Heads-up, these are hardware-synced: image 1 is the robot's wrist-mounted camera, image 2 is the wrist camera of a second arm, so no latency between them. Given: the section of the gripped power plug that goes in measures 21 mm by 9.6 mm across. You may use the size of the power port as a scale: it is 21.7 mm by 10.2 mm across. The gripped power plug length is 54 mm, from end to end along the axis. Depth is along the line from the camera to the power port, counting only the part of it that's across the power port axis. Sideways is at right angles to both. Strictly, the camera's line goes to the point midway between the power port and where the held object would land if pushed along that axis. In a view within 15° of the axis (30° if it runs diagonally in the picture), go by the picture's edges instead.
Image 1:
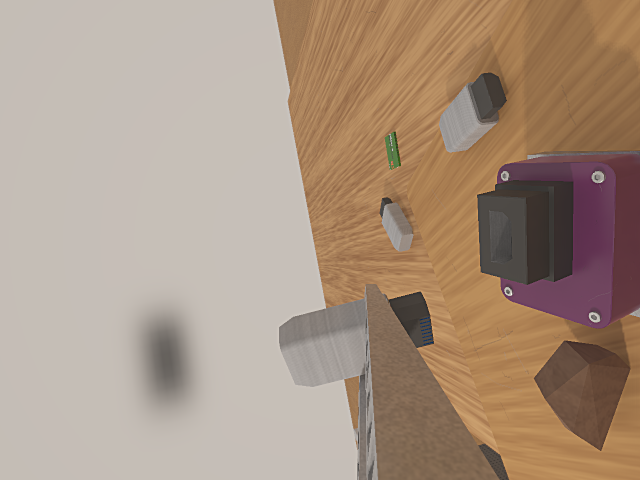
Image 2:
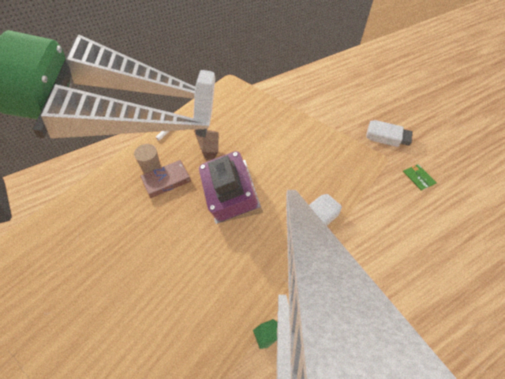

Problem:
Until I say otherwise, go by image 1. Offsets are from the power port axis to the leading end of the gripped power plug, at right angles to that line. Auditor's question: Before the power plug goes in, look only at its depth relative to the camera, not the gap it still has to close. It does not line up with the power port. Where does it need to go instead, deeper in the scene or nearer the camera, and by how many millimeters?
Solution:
Nearer the camera, 9.8 mm
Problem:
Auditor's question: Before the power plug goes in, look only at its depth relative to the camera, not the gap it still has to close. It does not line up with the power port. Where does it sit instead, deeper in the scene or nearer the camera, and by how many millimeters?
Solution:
Deeper in the scene, 9.8 mm
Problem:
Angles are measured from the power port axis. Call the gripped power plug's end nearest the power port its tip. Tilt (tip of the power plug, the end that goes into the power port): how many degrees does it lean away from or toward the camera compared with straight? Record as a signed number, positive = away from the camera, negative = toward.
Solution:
-27°
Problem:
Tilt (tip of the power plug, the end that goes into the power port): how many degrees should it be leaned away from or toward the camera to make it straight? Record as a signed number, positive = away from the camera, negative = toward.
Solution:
27°
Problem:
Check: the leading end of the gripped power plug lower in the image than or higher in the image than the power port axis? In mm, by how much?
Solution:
Lower, 19.9 mm
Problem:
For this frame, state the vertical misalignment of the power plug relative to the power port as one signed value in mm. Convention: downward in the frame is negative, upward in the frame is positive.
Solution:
-19.9 mm
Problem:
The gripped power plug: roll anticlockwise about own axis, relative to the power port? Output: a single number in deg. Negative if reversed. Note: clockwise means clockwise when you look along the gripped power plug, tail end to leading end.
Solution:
-17
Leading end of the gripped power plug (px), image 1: (428, 320)
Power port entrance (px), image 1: (500, 238)
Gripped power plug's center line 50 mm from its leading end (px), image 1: (297, 353)
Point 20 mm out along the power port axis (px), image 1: (464, 250)
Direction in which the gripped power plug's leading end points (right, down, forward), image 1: [0.97, -0.26, -0.04]
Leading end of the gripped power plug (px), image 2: (201, 130)
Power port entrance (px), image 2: (221, 171)
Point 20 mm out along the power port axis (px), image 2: (214, 160)
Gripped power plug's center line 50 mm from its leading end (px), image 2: (205, 81)
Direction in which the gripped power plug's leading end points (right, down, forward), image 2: [-0.16, 0.71, 0.69]
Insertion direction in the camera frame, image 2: [0.25, 0.51, 0.83]
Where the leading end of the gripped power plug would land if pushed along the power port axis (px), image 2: (216, 155)
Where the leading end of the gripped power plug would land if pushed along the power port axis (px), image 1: (503, 290)
